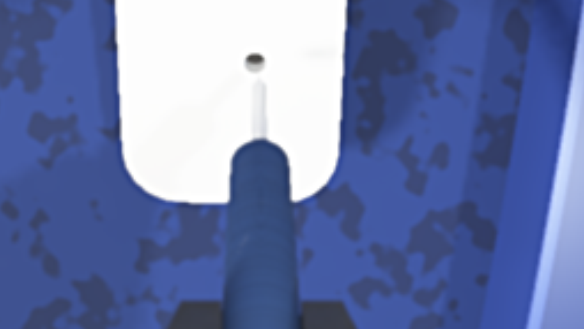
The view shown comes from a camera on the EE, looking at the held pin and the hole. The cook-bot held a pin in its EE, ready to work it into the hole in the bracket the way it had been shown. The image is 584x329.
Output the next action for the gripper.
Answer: Move the pin 0.8 mm left and 1.6 mm away from the camera. Then slide it straight in.
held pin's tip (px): (259, 77)
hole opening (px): (255, 63)
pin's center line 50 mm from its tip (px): (260, 214)
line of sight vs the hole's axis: 22.7°
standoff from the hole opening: 10.4 mm
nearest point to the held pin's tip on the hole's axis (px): (254, 84)
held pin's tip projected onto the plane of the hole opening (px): (259, 55)
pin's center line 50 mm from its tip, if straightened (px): (258, 215)
